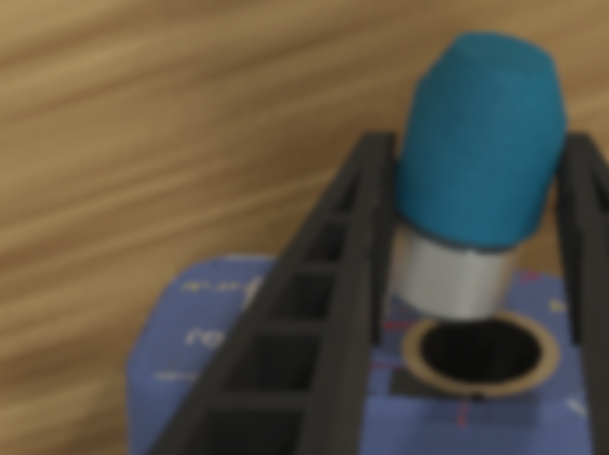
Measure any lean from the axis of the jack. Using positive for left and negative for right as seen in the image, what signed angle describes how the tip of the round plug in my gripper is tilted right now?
11°
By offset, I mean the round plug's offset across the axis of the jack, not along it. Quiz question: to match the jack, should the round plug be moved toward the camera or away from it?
Away from it
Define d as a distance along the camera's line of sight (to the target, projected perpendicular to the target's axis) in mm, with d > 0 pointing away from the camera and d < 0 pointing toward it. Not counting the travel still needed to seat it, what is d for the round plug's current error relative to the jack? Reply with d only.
-2.5
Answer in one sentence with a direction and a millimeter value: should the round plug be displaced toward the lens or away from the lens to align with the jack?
It should be displaced 2.5 mm away from the lens.
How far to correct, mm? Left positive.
-5.3 mm
